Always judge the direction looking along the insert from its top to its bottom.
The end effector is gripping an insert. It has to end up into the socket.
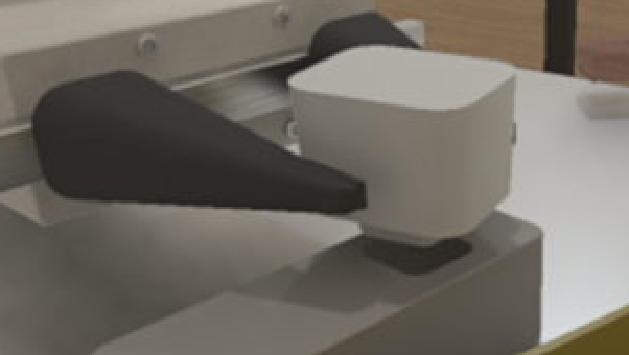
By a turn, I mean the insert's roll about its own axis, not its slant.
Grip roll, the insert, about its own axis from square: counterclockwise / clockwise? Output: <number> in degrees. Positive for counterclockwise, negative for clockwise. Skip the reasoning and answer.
17.7
